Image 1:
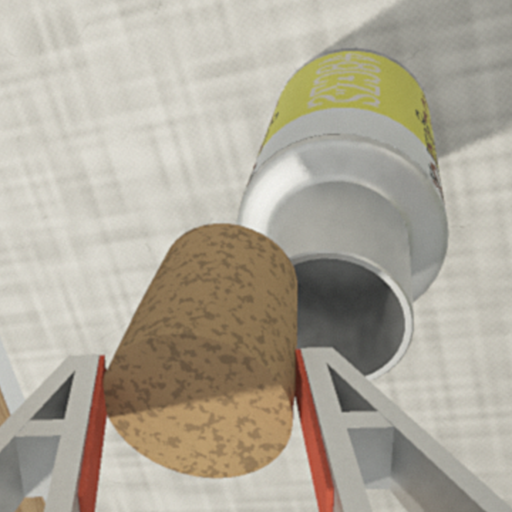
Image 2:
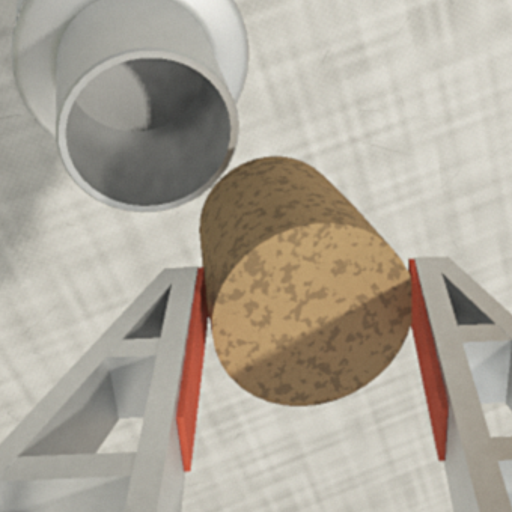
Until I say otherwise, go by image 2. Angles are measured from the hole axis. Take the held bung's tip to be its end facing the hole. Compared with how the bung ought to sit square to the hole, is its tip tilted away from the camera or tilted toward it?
Away from the camera

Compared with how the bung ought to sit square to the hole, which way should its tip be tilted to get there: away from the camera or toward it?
Toward it

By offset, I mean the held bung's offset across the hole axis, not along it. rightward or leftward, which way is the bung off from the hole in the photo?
rightward

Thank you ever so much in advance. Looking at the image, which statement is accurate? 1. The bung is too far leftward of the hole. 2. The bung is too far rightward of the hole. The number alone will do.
2

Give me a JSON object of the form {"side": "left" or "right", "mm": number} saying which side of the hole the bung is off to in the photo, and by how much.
{"side": "right", "mm": 14}

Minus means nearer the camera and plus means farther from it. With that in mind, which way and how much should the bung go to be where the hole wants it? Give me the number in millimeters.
-16 mm

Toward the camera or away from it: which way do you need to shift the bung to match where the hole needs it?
Toward
